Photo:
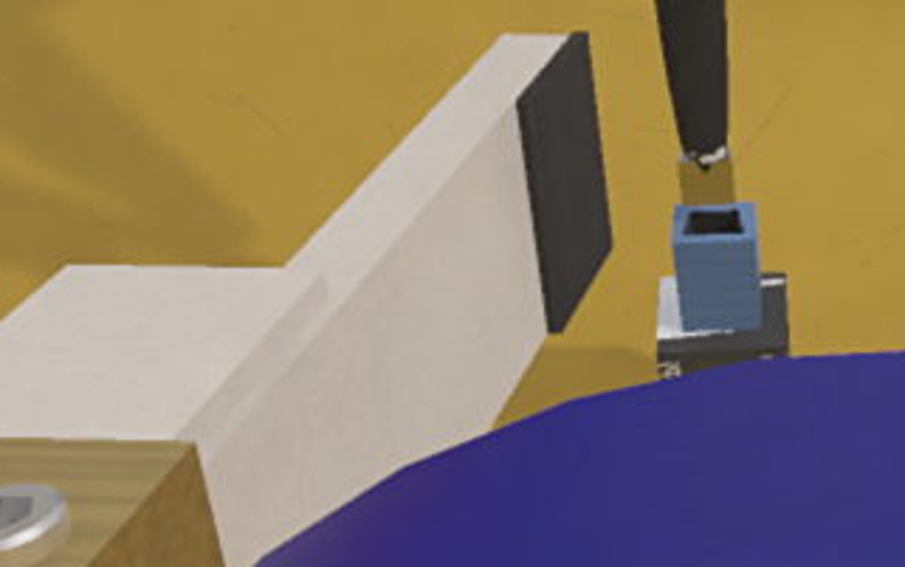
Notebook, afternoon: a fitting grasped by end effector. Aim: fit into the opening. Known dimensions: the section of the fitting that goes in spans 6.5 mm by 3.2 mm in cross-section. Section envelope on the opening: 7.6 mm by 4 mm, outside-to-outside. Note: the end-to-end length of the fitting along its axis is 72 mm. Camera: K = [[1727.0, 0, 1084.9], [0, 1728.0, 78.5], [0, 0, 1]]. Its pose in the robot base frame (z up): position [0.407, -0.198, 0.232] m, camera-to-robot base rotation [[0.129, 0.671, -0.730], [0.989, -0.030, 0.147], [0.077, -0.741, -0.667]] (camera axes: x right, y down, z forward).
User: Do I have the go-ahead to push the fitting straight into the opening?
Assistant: Yes. It's lined up and straight, so slide it straight in.

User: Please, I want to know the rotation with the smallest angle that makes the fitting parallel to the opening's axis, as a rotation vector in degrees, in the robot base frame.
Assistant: [0, 0, 0]

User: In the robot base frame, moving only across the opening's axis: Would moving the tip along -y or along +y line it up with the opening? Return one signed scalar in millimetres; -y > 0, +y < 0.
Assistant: 0

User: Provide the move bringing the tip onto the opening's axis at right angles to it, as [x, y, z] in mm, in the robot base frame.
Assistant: [-0.2, 0.2, 0.0]

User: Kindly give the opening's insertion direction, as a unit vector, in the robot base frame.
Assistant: [0.00, 0.00, -1.00]

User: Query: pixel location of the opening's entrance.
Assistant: x=713, y=222

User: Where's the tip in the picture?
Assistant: x=709, y=197

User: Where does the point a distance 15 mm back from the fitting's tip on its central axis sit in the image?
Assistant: x=700, y=109

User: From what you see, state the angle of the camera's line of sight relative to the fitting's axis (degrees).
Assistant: 44

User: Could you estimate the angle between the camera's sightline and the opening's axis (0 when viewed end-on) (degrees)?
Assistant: 43

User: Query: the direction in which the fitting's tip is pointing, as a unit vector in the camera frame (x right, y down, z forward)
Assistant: [-0.08, 0.74, 0.67]

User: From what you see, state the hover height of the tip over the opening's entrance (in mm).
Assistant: 5

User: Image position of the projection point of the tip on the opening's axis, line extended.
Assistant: x=711, y=195
